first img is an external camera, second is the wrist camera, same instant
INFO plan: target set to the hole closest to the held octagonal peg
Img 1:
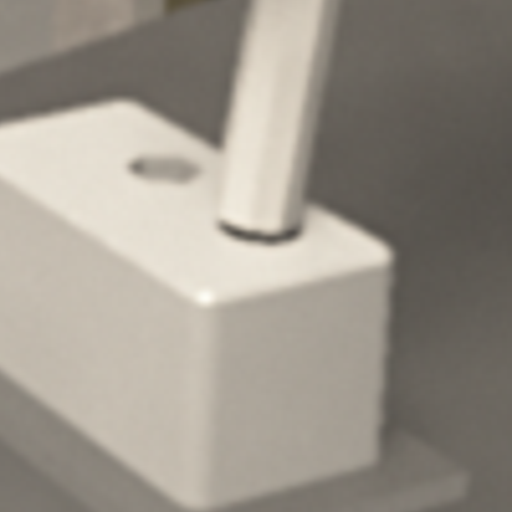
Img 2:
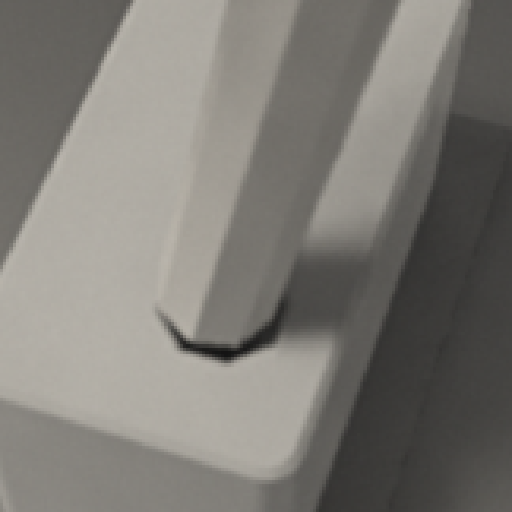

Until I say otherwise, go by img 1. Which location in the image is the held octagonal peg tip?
[253, 219]
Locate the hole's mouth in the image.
[261, 226]
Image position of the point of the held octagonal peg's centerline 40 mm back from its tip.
[291, 19]
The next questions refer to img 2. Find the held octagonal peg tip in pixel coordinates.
[215, 293]
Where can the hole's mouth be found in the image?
[224, 306]
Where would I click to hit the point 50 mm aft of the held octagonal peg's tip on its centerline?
[299, 38]
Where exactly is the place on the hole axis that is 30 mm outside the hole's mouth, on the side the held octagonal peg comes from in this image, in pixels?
[224, 162]
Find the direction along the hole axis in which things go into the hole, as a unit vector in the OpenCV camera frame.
[0.02, 0.42, 0.91]
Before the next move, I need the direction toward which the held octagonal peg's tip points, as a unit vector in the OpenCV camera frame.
[-0.15, 0.38, 0.91]
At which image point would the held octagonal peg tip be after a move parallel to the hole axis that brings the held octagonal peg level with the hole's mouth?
[215, 299]
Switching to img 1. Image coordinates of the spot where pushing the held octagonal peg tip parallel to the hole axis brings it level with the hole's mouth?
[253, 226]
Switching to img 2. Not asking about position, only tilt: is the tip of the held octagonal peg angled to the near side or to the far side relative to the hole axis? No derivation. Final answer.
far side
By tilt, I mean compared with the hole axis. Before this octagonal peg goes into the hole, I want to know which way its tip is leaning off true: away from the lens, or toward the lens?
Away from the lens
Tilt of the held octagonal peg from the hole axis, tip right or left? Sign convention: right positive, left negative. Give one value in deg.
-10
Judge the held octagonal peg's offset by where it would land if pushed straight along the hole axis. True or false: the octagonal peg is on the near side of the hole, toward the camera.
False
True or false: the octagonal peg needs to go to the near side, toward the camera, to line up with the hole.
True
